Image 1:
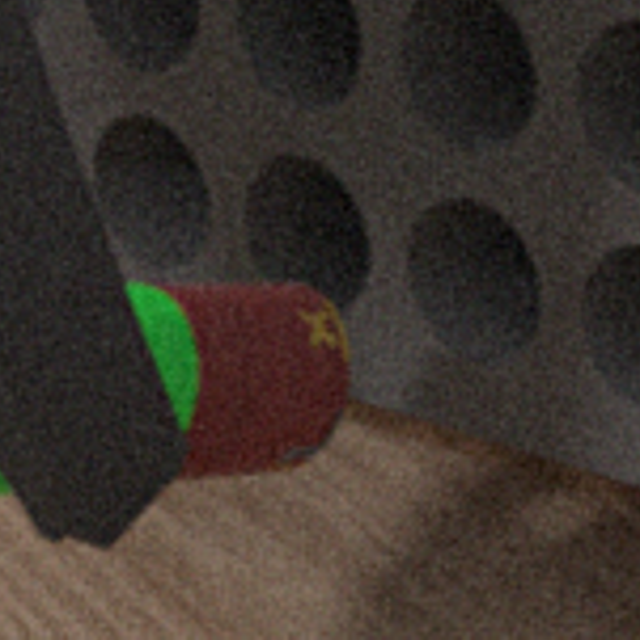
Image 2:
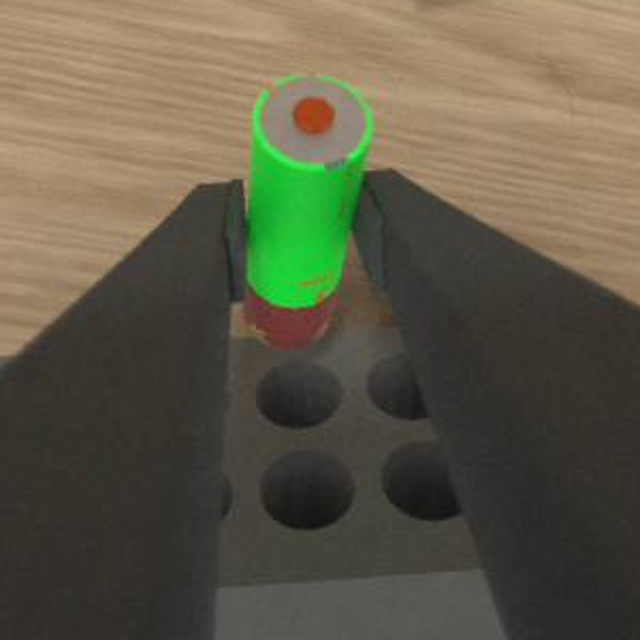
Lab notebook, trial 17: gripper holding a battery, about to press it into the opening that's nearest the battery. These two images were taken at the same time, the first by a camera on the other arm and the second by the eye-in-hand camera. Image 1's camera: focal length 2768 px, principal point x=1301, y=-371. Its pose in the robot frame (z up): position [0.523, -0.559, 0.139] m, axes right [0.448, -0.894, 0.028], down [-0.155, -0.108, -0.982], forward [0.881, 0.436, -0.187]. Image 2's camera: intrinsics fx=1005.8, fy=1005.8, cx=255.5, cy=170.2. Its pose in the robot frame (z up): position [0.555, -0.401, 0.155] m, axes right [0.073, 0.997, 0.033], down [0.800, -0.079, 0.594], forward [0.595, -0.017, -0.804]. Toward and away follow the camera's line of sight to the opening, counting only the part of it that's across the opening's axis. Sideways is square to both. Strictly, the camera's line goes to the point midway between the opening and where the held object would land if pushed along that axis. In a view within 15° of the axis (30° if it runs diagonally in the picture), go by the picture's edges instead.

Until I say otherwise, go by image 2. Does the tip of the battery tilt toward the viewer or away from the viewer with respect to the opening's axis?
away
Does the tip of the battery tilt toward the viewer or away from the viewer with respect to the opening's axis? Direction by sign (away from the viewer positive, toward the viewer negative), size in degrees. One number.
19
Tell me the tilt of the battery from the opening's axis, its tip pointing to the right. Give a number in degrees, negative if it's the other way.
-6
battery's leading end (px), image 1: x=289, y=376
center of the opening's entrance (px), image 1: x=473, y=281
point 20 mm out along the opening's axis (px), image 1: x=291, y=374
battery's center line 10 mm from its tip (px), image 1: x=181, y=381
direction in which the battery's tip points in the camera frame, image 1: [0.50, 0.19, 0.85]
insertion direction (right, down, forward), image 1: [0.45, -0.16, 0.88]
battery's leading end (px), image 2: x=286, y=308
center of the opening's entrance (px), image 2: x=298, y=393
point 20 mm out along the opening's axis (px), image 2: x=292, y=310
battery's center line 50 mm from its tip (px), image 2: x=312, y=118
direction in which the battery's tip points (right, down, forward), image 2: [-0.04, 0.56, 0.83]
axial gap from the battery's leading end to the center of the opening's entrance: 0.0211 m
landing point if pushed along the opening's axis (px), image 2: x=293, y=396
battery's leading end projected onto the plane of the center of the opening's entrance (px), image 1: x=481, y=278
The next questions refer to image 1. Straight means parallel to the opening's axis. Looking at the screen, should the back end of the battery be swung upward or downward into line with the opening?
downward
